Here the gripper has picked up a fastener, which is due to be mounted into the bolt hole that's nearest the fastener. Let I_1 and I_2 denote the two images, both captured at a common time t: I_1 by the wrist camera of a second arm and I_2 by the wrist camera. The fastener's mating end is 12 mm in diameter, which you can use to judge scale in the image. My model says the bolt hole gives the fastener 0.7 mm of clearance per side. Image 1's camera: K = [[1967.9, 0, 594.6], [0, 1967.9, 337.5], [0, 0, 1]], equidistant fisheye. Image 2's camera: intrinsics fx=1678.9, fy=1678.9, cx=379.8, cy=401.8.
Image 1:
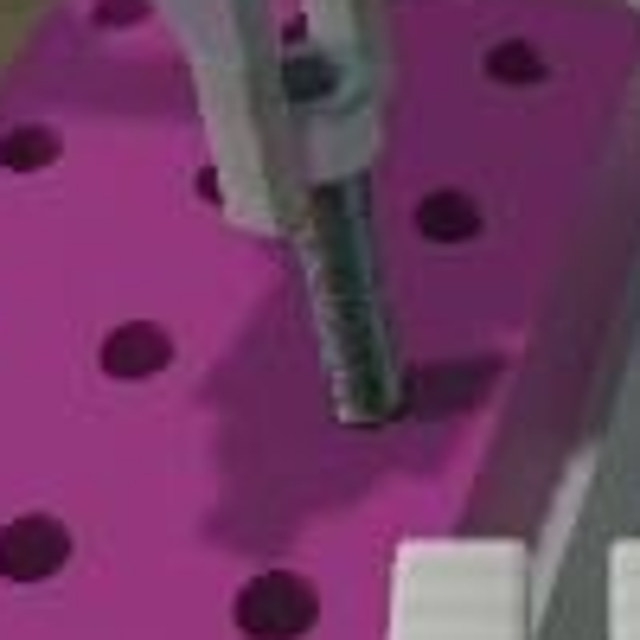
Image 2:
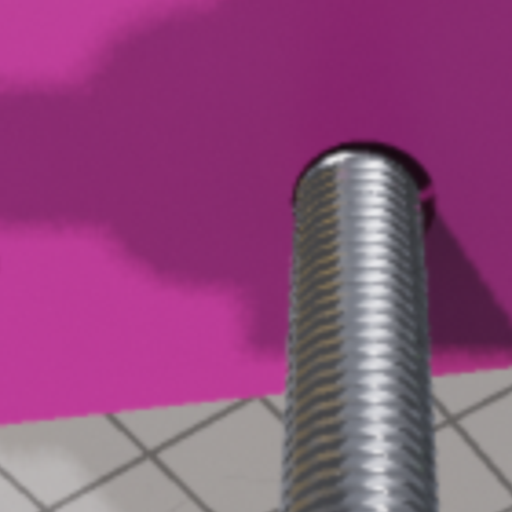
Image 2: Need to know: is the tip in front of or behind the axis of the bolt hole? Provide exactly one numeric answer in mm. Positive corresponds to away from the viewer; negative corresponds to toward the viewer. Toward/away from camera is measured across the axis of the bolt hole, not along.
-0.1
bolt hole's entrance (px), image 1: [370, 395]
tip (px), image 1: [368, 397]
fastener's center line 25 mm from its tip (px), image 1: [347, 290]
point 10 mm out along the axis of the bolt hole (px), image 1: [362, 354]
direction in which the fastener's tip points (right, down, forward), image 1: [0.04, 0.66, 0.75]
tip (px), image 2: [357, 203]
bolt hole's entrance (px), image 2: [364, 203]
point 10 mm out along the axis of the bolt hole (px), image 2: [364, 265]
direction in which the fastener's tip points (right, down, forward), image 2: [-0.01, -0.63, 0.77]
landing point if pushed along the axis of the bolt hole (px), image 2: [357, 203]
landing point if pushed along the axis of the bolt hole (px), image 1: [368, 398]
